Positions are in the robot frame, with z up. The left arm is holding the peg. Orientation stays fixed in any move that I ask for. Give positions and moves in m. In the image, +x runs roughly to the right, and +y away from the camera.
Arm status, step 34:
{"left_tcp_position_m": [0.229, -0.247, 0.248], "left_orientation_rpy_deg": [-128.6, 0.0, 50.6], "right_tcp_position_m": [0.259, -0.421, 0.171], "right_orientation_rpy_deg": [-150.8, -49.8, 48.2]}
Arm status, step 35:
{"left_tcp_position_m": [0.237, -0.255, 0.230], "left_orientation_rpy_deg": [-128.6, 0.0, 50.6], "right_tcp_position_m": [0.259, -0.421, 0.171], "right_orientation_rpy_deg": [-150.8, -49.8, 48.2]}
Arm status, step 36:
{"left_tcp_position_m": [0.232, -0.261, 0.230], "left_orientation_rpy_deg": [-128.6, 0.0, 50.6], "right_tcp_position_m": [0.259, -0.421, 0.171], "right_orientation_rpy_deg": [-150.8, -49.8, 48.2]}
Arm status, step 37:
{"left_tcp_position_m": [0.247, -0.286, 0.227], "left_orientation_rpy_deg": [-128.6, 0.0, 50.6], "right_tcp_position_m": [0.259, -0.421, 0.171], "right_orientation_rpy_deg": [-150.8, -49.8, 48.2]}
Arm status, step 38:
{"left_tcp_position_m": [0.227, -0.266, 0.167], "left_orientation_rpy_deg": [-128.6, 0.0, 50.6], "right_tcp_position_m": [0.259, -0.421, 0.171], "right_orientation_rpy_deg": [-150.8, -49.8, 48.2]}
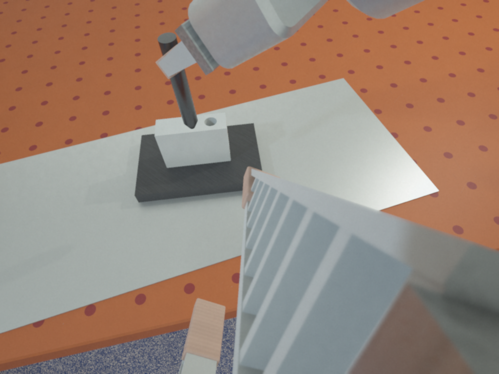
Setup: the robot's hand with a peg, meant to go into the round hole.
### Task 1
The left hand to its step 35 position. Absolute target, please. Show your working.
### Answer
Now at [0.227, -0.266, 0.167]
Move by [0.010, 0.011, 0.063]
x: 0.227 + 0.010 = 0.237
y: -0.266 + 0.011 = -0.255
z: 0.167 + 0.063 = 0.230
Answer: [0.237, -0.255, 0.230]
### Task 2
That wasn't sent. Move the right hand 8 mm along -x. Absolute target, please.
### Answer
[0.251, -0.421, 0.171]
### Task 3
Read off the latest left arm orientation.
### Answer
[-128.6, 0.0, 50.6]
